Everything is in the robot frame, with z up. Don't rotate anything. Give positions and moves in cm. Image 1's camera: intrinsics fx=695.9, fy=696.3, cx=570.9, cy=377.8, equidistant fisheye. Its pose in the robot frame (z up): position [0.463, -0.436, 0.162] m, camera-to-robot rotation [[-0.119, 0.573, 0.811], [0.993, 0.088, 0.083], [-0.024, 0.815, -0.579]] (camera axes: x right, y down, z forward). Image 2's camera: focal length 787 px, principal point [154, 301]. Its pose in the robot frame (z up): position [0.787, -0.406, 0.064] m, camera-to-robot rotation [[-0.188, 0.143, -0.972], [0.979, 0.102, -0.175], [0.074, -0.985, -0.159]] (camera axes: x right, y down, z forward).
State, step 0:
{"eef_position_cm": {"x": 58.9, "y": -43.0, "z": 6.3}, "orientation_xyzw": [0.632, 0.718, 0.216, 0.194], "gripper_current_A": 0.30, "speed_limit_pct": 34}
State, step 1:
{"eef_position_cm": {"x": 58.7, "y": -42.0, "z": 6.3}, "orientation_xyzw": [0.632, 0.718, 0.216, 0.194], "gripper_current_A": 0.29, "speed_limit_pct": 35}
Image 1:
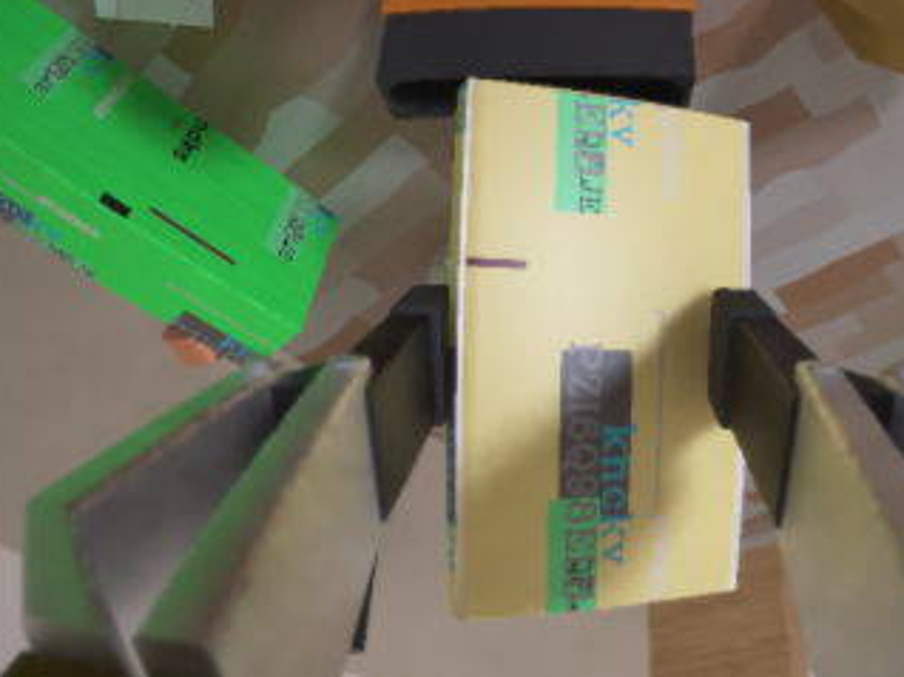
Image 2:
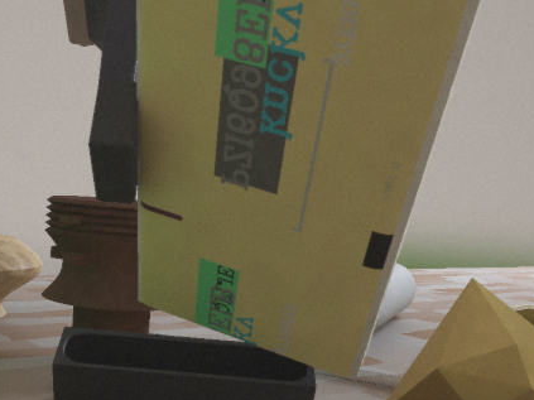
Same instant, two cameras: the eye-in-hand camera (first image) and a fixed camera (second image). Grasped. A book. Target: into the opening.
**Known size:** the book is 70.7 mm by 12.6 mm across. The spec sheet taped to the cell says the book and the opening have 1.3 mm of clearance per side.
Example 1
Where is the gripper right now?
{"x": 58.7, "y": -42.0, "z": 6.3}
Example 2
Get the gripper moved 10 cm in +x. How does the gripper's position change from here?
{"x": 10.0, "y": 0.0, "z": 0.0}
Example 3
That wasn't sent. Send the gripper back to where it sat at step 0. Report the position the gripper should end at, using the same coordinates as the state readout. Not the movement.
{"x": 58.9, "y": -43.0, "z": 6.3}
